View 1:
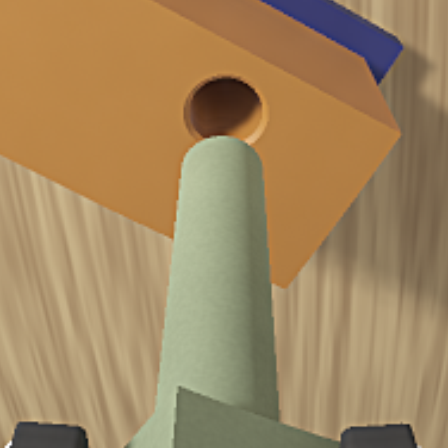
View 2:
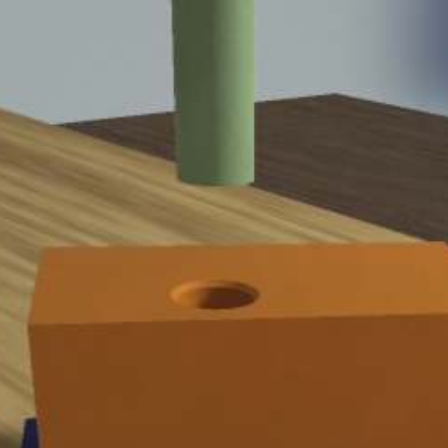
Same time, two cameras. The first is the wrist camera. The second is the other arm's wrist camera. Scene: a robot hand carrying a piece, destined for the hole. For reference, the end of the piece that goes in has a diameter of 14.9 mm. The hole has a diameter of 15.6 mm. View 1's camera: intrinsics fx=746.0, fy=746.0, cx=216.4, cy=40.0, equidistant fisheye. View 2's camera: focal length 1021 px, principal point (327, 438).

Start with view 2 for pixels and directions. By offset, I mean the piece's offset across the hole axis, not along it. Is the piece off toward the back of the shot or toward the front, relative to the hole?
Toward the back
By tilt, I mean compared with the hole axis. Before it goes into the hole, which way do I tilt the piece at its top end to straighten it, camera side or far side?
Camera side
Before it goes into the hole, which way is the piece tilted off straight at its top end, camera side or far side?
Far side
